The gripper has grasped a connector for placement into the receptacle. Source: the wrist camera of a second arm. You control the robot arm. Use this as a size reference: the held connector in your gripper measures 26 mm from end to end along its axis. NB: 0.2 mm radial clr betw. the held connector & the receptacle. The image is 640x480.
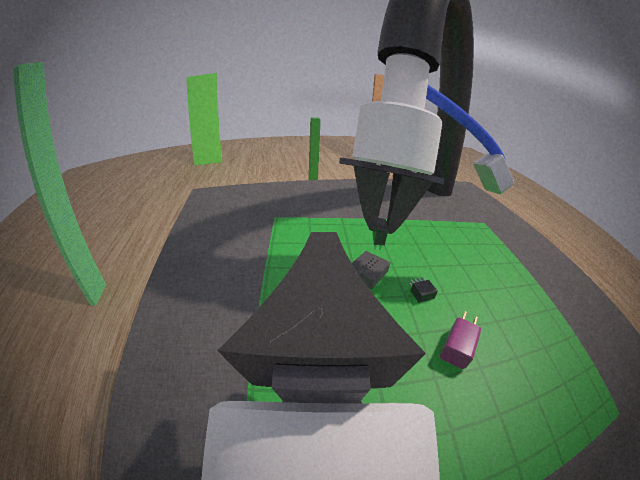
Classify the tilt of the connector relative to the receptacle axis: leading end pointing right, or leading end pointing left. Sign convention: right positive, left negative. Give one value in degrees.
-2
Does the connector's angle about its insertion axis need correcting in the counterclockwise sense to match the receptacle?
No.
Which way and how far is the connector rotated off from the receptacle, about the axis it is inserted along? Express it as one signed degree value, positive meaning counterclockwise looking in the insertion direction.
+34°
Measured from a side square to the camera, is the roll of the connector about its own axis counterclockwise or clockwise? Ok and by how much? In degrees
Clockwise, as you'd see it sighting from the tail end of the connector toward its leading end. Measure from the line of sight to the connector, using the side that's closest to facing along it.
13 deg counterclockwise
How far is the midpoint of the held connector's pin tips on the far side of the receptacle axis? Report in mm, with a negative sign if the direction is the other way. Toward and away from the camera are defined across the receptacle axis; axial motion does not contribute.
+4.0
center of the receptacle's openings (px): (371, 262)
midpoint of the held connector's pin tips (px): (376, 245)
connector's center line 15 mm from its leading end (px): (379, 233)
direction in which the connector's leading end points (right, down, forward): [-0.08, 0.81, 0.58]
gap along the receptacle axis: 21.1 mm
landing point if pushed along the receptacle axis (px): (373, 260)
